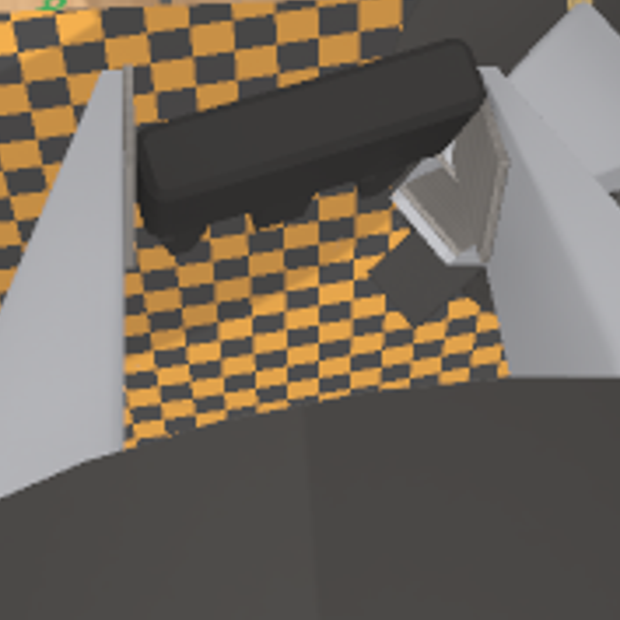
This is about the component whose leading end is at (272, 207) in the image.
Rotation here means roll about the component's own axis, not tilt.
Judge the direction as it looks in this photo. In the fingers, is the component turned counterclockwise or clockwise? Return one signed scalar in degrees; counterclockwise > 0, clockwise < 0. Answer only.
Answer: 16
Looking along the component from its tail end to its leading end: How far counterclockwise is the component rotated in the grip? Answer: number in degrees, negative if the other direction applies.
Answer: 16
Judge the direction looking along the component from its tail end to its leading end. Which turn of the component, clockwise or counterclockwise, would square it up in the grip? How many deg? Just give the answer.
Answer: 16° clockwise
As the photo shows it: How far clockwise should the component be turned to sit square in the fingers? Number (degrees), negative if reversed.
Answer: 16
